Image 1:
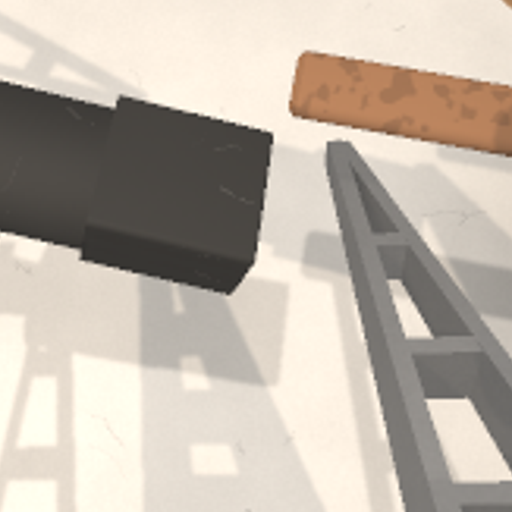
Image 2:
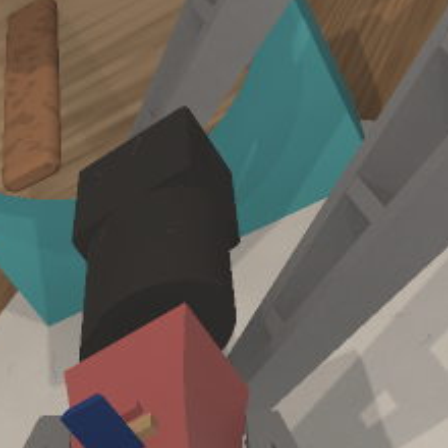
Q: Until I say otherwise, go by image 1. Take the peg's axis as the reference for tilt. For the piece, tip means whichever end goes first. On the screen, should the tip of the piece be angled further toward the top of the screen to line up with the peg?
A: Yes

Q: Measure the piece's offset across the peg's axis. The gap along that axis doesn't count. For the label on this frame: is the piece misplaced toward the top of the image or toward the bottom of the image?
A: Bottom

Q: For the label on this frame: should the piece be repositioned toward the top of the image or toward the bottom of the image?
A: Top

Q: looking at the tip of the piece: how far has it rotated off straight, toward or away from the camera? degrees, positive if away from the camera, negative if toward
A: +10°

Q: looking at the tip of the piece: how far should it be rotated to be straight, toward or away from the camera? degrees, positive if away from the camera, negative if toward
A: -10°
